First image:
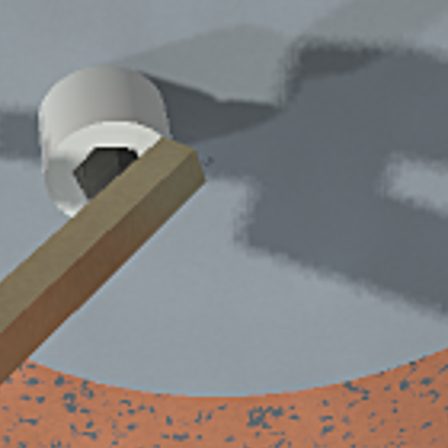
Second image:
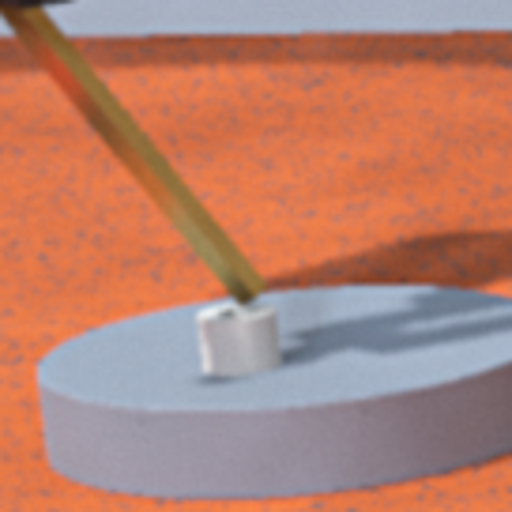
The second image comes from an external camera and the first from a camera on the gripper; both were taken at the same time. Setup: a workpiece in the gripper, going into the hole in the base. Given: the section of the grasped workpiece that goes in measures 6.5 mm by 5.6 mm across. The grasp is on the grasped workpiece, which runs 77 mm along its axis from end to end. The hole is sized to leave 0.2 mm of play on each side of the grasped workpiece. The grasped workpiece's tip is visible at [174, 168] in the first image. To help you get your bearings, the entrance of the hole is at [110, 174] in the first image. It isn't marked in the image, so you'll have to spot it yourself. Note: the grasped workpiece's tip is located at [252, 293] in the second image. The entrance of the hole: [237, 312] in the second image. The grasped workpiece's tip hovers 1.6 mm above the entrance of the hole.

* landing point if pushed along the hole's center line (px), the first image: [172, 157]
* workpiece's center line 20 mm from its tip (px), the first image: [75, 261]
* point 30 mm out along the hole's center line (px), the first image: [149, 410]
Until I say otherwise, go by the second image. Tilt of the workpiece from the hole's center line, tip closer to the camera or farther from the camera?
farther
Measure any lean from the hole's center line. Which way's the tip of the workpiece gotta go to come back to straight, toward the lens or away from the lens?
Toward
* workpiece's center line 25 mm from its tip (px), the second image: [156, 176]
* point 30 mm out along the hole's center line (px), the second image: [216, 121]
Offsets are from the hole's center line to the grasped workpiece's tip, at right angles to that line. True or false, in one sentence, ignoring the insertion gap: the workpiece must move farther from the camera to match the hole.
False, it must not move farther from the camera.
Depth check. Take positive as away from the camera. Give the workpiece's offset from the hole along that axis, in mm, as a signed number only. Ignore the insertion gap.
+5
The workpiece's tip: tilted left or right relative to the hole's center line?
right
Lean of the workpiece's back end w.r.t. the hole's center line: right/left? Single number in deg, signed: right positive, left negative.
-30
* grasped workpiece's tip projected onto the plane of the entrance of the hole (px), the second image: [253, 303]
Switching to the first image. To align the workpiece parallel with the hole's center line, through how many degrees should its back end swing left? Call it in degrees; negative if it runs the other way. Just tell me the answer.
-28
